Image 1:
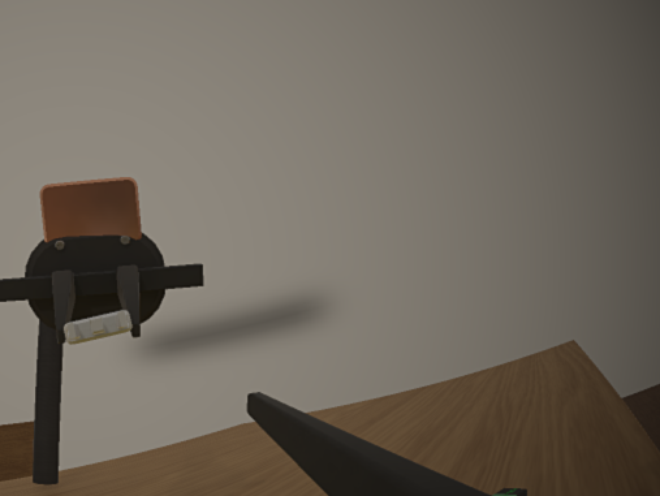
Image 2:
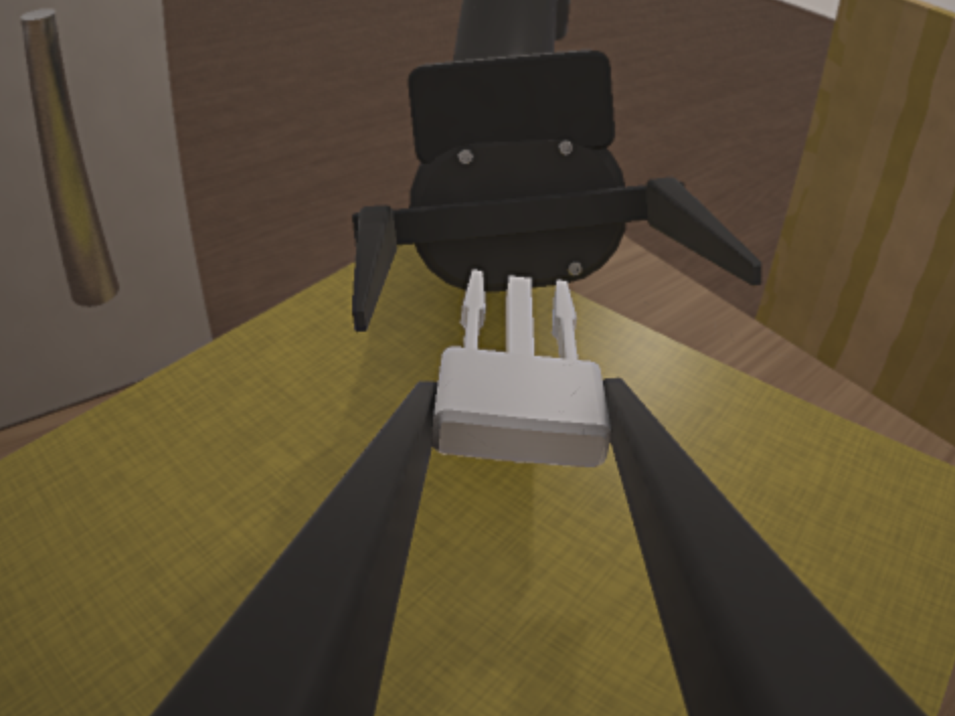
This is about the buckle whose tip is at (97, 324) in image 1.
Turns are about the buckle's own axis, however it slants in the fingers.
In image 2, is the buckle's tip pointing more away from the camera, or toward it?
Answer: away
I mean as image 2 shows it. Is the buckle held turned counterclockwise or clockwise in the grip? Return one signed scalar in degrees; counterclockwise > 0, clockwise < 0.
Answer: -8.7
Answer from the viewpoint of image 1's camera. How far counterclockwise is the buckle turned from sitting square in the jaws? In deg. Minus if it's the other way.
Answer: 8.7
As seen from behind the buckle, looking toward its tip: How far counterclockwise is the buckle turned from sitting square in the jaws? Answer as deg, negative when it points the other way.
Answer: -8.7
